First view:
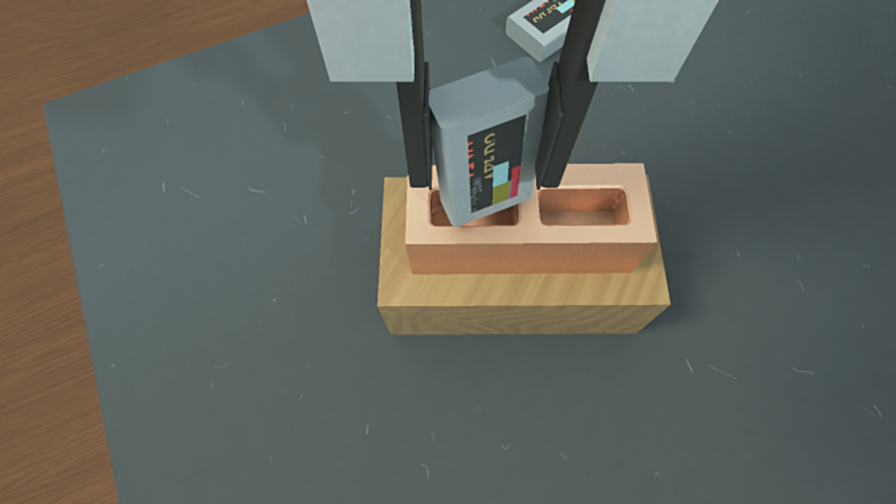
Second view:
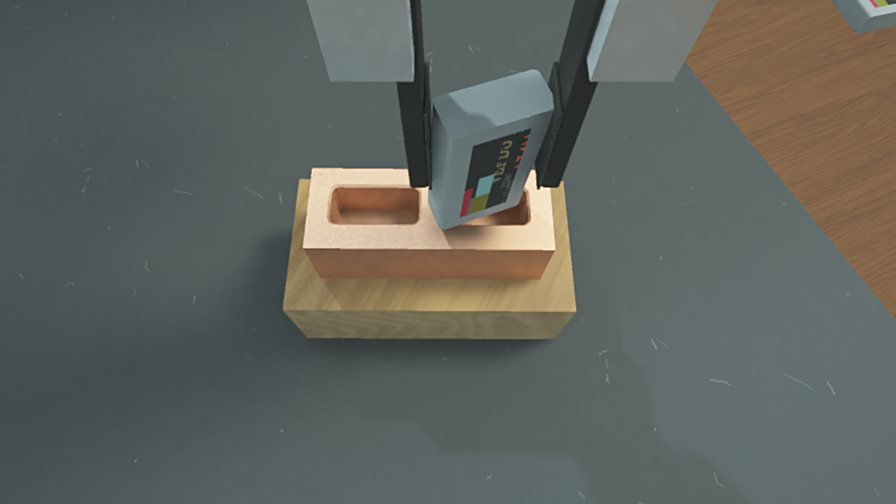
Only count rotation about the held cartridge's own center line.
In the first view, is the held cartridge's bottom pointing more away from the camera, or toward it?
away
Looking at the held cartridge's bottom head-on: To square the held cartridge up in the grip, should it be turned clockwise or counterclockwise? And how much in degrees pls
counterclockwise, 22°
